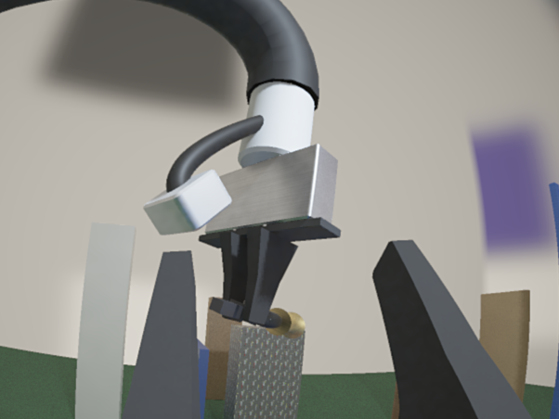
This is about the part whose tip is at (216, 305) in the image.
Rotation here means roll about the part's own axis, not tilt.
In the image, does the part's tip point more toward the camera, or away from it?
Toward

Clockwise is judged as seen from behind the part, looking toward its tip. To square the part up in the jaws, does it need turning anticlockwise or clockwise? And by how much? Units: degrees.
10.6° clockwise

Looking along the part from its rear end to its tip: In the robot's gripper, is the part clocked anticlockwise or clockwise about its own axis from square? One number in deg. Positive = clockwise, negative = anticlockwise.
-10.6
